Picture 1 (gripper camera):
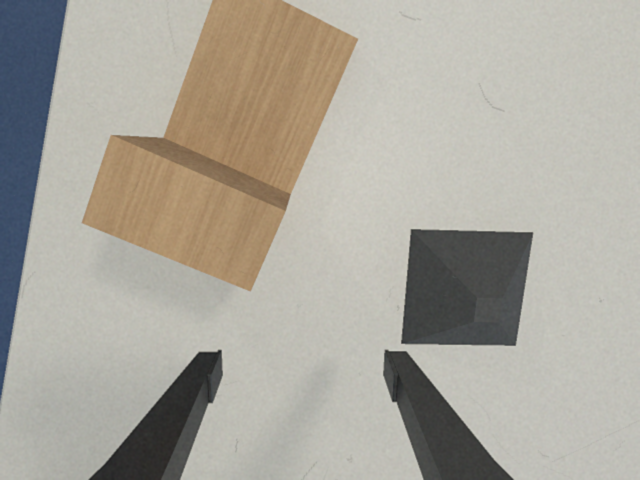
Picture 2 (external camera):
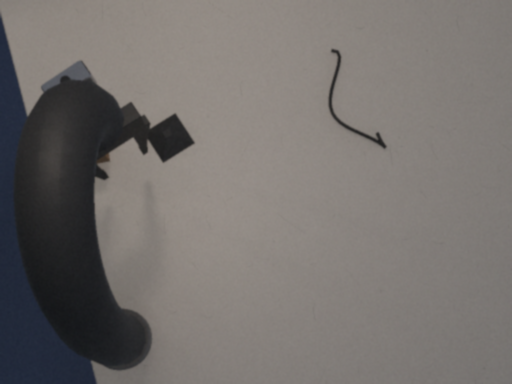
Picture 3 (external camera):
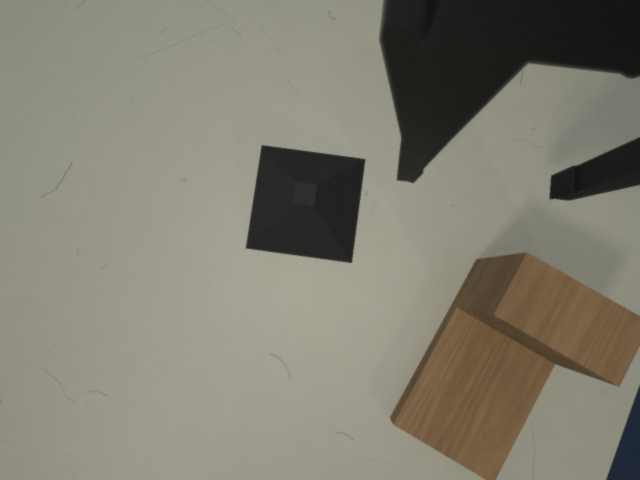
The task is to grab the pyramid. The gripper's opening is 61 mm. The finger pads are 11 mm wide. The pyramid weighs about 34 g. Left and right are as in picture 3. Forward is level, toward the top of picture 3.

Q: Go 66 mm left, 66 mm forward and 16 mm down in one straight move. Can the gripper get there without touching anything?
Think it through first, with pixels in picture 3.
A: Path of the gripper's tip: (482, 179) to (335, 57)
Height above the table: 49 mm to 33 mm
Nothing is in the way.
Answer: Yes.
